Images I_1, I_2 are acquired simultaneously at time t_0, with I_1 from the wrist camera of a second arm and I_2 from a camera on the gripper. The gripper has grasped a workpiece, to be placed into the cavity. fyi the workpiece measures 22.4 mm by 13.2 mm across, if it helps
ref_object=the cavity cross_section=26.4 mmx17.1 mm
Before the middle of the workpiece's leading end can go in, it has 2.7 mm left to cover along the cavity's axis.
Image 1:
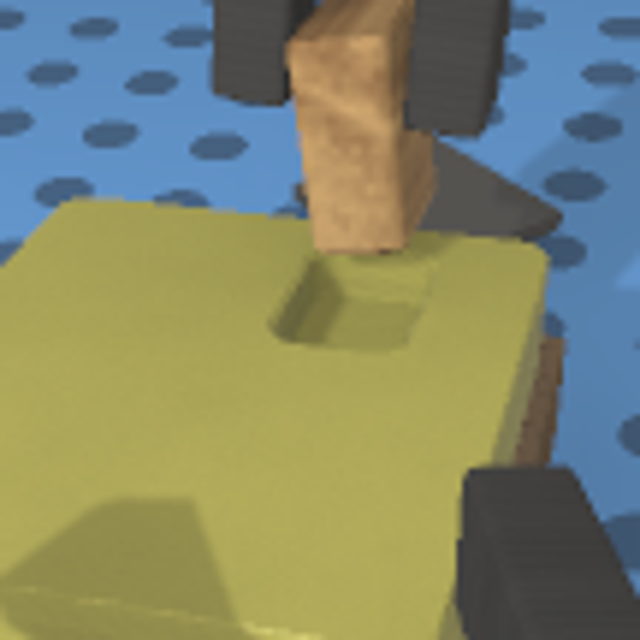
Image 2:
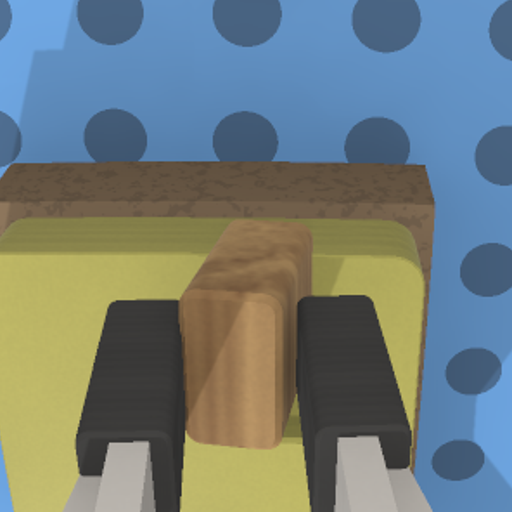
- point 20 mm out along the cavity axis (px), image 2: [271, 439]
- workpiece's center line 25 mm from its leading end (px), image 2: [235, 363]
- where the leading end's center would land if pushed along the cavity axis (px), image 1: [376, 239]
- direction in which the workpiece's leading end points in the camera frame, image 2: [0.17, -0.44, 0.88]
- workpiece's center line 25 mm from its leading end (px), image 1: [356, 39]
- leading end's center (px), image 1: [377, 221]
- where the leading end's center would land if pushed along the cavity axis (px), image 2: [270, 281]
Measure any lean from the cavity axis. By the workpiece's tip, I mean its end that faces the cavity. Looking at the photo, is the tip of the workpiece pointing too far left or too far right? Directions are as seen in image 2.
It's pointing too far right.
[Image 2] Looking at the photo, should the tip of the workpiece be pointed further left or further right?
It should be pointed further left.
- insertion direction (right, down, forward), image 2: [0.04, -0.46, 0.89]
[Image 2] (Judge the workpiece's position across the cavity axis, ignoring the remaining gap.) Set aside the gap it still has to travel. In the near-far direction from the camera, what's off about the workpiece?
It's too near the camera.
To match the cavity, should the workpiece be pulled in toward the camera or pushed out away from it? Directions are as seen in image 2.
Pushed out
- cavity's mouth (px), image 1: [356, 294]
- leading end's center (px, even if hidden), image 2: [270, 288]
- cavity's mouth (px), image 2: [276, 371]
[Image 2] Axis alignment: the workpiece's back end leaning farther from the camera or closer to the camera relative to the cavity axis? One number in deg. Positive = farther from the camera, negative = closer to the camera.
-1
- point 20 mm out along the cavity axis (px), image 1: [357, 149]
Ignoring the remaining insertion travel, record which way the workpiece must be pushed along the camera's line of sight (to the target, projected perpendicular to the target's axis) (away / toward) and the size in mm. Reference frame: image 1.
Toward, 15.9 mm
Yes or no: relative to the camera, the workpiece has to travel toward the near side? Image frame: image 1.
Yes
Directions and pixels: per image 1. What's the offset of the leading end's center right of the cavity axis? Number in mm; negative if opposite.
2.6
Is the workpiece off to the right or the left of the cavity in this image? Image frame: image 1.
The right
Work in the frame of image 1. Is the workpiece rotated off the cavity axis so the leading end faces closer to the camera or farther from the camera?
closer
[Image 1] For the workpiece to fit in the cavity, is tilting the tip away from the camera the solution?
Yes
